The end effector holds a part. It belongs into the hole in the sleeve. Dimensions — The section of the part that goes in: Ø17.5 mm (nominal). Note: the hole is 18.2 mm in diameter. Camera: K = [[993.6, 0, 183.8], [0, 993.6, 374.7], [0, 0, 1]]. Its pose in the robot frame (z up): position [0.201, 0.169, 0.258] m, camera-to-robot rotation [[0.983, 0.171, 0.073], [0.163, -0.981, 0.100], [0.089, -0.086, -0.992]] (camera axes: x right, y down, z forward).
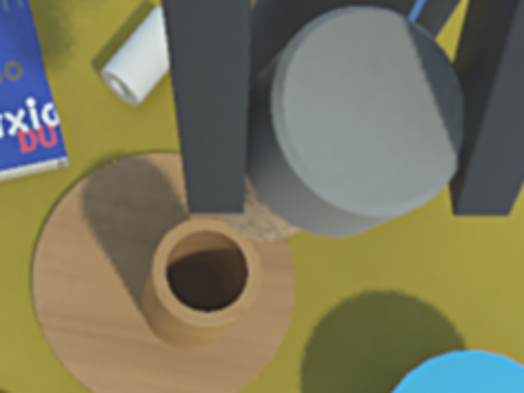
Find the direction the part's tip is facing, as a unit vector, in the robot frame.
[-0.16, 0.01, -0.99]
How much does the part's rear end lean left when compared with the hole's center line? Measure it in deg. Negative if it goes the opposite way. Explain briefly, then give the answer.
Tip at (263, 189)
30 mm back along its center line: (341, 132)
If it were straight, that would be at (304, 122)
The difference has a component of 37.9 px right
At about 7.98 px/mm, that's 37.9 / 7.98 = 4.7 mm
Its rear end leans asin(4.7 / 30) = 9° that way, so its tip points left
Final answer: -9
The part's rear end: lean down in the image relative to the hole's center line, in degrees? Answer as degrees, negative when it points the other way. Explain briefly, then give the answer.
Tip at (263, 189)
30 mm back along its center line: (341, 132)
If it were straight, that would be at (304, 122)
The difference has a component of 8.0 px down in the image
At about 7.9 px/mm, that's 8.0 / 7.9 = 1.0 mm
Its rear end leans asin(1.0 / 30) = 2° that way, so its tip points up in the image
Final answer: +2
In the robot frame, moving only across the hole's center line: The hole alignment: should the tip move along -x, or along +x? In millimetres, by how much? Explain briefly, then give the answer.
Move right ≈ -1.6 mm, along [0.99, 0.16, 0.00]
Move down in the image ≈ 0.5 mm, along [0.16, -0.99, 0.00]
x: -1.6 × 0.99 + 0.5 × 0.16 = -1.5 mm
Final answer: 1.5 mm -x
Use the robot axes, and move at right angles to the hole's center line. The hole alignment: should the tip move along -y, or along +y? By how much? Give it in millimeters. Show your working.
Move right ≈ -1.6 mm, along [0.99, 0.16, 0.00]
Move down in the image ≈ 0.5 mm, along [0.16, -0.99, 0.00]
y: -1.6 × 0.16 + 0.5 × -0.99 = -0.8 mm
Final answer: 0.8 mm -y
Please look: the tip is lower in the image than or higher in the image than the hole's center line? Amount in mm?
0.5 mm higher
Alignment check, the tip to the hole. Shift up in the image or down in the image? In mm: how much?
0.5 mm down
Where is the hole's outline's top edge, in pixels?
(206, 230)
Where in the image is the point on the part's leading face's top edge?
(263, 137)
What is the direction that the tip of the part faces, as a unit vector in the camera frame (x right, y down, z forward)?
[-0.25, 0.05, 0.97]
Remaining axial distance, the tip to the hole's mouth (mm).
Unclear when looking along the axis: probably 56 to 79 mm. A side view would help.
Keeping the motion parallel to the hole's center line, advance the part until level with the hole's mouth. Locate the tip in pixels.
(214, 269)
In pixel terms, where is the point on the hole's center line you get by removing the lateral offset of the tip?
(253, 192)
